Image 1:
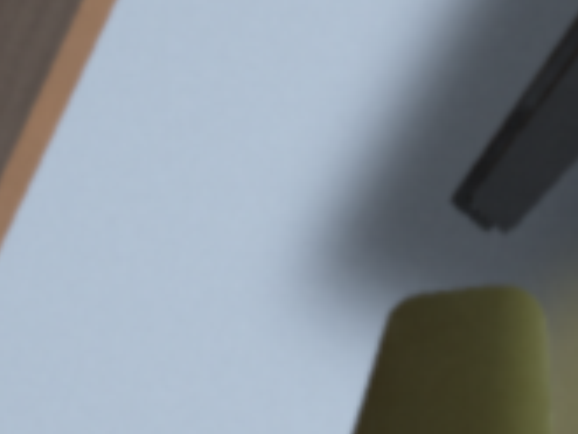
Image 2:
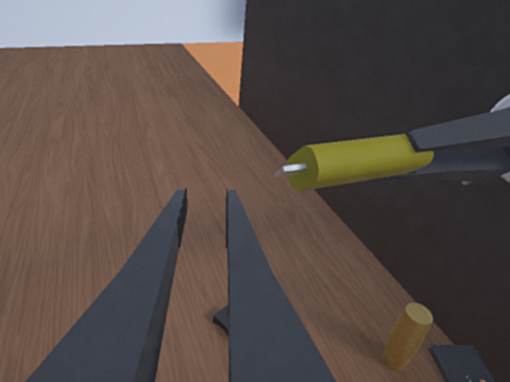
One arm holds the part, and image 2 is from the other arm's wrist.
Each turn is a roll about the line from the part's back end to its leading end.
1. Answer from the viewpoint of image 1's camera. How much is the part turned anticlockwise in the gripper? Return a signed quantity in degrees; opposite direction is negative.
8
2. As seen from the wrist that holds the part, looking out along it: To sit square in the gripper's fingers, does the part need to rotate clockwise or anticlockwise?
clockwise
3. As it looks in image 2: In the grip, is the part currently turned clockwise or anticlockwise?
clockwise
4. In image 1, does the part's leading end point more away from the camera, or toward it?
away
